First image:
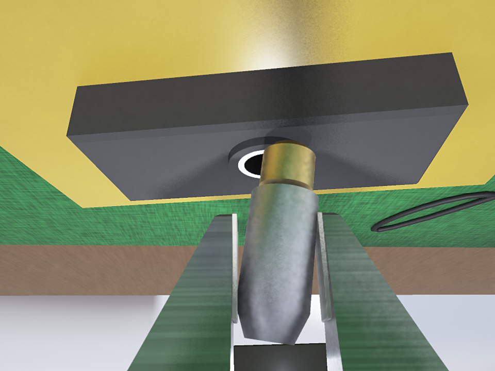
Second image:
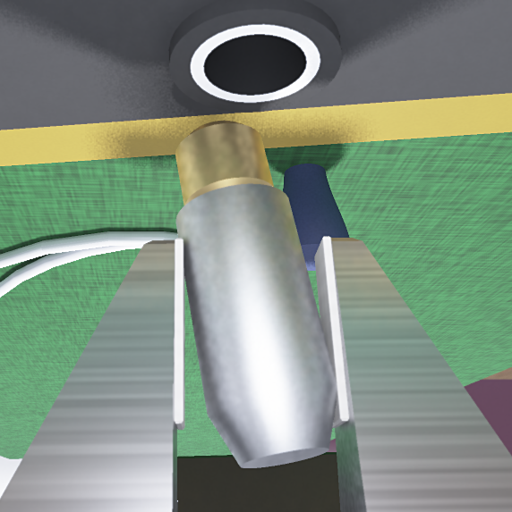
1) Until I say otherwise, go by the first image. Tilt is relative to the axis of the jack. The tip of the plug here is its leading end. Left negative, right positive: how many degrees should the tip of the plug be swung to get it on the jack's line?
-9°
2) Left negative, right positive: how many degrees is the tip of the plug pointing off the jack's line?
9°
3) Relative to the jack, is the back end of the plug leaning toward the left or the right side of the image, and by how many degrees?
Toward the left side, 9 degrees
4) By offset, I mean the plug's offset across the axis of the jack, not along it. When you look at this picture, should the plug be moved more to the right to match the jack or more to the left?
left
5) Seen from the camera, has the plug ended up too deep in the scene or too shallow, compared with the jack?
Too shallow
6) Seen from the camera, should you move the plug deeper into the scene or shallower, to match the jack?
Deeper
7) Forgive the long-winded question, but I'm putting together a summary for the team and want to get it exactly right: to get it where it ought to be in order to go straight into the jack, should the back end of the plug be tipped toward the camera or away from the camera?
Toward
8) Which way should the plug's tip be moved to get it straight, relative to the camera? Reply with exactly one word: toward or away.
away
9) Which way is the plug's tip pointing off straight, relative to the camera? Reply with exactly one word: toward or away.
toward
